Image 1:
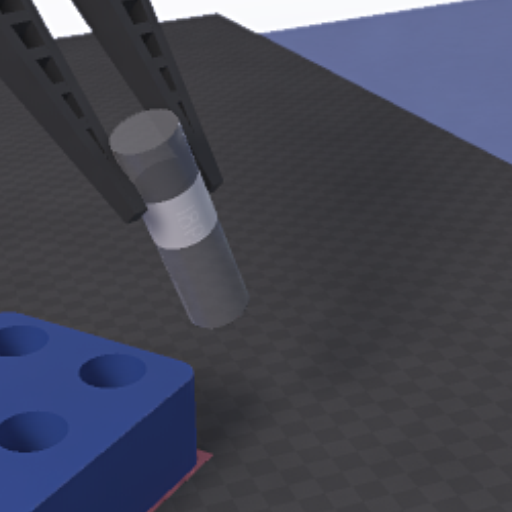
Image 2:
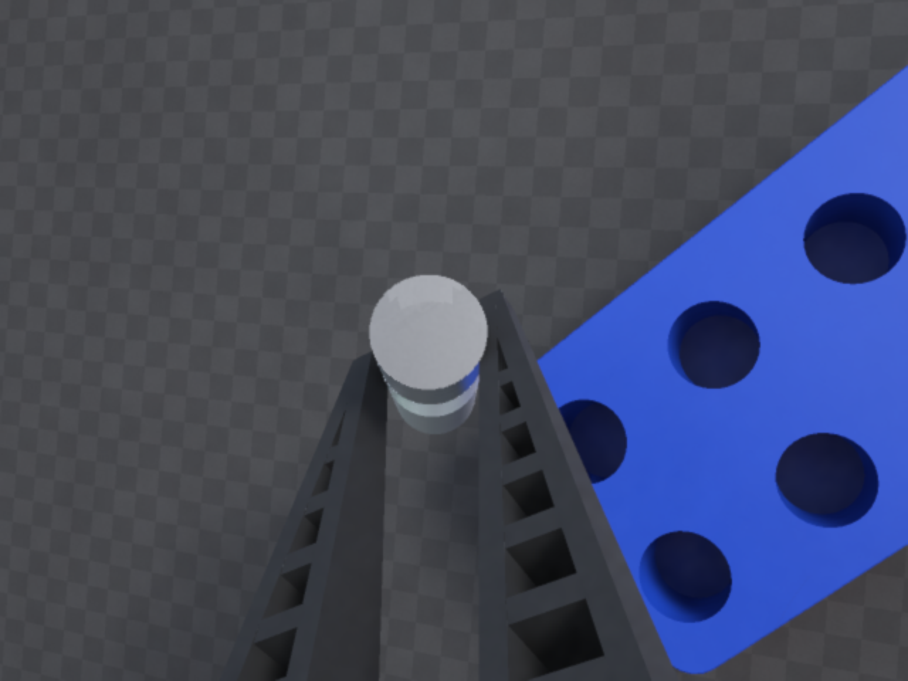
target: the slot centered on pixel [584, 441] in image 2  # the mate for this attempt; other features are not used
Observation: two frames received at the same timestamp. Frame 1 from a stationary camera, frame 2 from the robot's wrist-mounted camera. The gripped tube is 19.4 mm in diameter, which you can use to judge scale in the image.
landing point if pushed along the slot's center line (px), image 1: [220, 366]
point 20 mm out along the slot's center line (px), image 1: [108, 313]
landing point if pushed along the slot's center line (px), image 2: [464, 397]
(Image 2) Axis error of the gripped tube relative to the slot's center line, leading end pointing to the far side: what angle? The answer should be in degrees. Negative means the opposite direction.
21
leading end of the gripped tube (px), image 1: [219, 307]
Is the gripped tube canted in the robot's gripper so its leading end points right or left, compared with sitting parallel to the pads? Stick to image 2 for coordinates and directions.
left
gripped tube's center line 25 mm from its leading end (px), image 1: [193, 246]
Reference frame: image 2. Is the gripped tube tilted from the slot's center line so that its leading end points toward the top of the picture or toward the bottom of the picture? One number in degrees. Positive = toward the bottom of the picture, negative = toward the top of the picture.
7
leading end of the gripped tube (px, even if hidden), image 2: [435, 394]
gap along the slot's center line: 20.9 mm
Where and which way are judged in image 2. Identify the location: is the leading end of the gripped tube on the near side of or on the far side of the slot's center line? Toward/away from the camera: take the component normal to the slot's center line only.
far side
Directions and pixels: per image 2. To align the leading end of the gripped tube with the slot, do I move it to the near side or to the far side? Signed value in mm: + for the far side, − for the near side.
-32.0
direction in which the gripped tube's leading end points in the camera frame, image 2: [0.00, 0.22, 0.97]
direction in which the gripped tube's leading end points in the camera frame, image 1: [0.29, 0.67, 0.68]
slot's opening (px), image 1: [112, 370]
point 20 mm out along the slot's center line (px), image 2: [566, 443]
